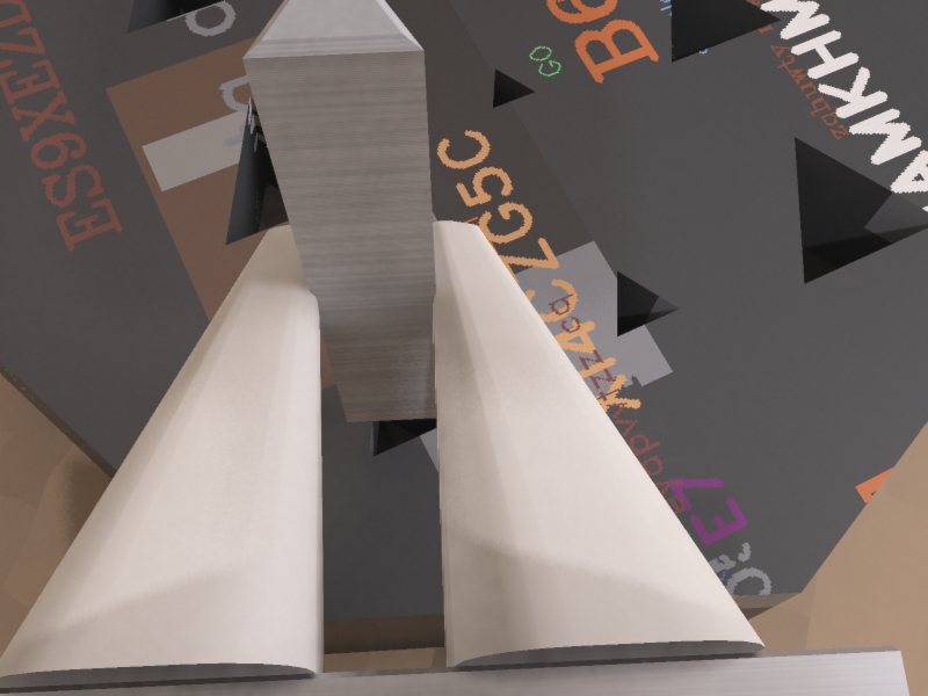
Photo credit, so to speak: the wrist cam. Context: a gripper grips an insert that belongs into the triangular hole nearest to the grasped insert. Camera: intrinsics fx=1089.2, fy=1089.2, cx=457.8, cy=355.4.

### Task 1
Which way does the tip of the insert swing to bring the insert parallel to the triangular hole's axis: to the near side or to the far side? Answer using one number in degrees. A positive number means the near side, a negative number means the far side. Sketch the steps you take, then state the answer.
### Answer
If it were straight, the insert would be seen about 20° from end-on
It's seen about 21° from end-on
Its upper end leans 21 - 20 = 1° to the far side, so its tip points to the near side
So: -1
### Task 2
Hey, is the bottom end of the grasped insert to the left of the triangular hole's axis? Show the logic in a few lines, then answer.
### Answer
Tip at [394, 396], triangular hole at [406, 408]
Gap along the axis ≈ 6.7 mm
Pushed straight in, it lands at [394, 413]
Its miss has a component of 11.6 px left
Scale that way ≈ 7.28 px/mm
Offset = 11.6 / 7.28 = 1.6 mm
So: yes
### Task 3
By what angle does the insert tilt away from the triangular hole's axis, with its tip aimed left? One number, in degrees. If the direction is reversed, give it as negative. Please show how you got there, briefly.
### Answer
Tip at [394, 396]
50 mm back along its center line: [362, 196]
If it were straight, that would be at [397, 202]
The difference has a component of 35.1 px left
At about 11.22 px/mm, that's 35.1 / 11.22 = 3.1 mm
Its upper end leans asin(3.1 / 50) = 4° that way, so its tip points right
So: -4
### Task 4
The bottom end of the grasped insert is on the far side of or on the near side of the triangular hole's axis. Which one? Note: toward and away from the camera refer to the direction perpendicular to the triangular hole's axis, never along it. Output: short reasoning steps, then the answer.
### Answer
Tip at [394, 396], triangular hole at [406, 408]
Gap along the axis ≈ 6.7 mm
Pushed straight in, it lands at [394, 413]
Its miss has a component of 5.5 px to the near side
Scale that way ≈ 6.86 px/mm
Offset = 5.5 / 6.86 = 0.8 mm
So: near side
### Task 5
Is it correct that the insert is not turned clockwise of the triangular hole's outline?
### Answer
No
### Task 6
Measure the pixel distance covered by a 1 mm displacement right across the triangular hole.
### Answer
7.3
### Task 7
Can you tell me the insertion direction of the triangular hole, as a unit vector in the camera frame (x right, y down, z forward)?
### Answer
[-0.06, 0.38, 0.92]
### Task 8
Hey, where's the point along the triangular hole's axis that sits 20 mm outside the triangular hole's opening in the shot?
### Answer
[408, 352]
